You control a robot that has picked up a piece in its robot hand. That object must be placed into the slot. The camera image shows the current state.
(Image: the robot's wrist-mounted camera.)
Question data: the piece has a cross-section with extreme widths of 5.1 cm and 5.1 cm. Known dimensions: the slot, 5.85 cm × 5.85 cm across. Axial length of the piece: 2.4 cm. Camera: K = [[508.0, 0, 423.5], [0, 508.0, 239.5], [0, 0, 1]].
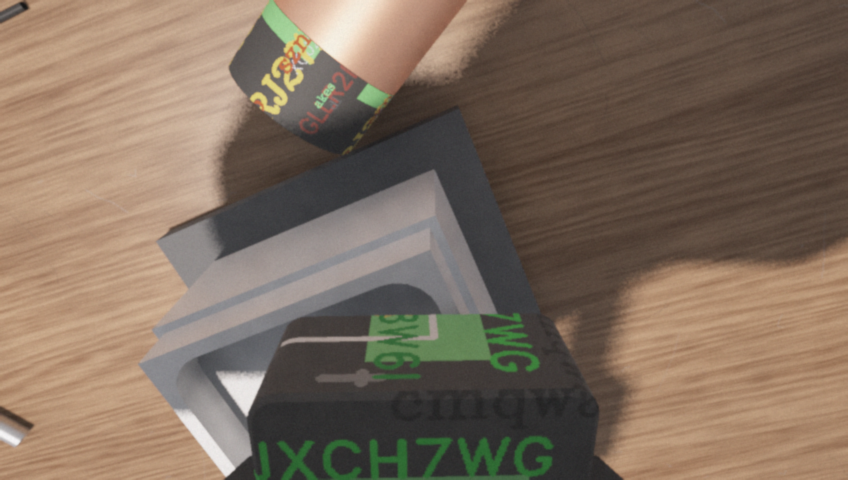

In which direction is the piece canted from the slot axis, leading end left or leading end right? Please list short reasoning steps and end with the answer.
Leading end at [421, 425]
10 mm back along its center line: [422, 462]
If it were straight, that would be at [420, 464]
The difference has a component of 1.8 px right
At about 5.46 px/mm, that's 1.8 / 5.46 = 0.3 mm
Its tail end leans asin(0.3 / 10) = 2° that way, so its leading end points left
Answer: Left
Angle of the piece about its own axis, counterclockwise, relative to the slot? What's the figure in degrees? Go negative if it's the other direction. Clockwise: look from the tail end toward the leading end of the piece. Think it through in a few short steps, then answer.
Across its leading end, its midline runs from [298, 427] to [542, 423]
Matched to the slot, that would run from [312, 466] to [536, 382]
So it's rolled about 24° clockwise
Answer: -24
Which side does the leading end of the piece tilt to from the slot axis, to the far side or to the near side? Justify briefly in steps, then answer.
If it were straight, the piece would be seen about 43° from end-on
It's seen about 40° from end-on
Its tail end leans 43 - 40 = 3° to the near side, so its leading end points to the far side
Answer: Far side
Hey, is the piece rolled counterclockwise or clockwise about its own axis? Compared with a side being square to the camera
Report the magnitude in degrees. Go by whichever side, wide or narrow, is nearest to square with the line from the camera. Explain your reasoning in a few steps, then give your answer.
Across its leading end, its midline runs from [298, 427] to [542, 423]
Square to the camera, that would run from [298, 430] to [543, 420]
So it's rolled about 1° clockwise
Answer: Clockwise, 1°
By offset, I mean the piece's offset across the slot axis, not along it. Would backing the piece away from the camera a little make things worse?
No
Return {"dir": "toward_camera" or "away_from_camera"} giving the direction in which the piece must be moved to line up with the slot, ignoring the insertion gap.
{"dir": "away_from_camera"}
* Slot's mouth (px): [351, 430]
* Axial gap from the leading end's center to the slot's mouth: 5.3 mm
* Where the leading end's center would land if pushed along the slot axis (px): [421, 407]
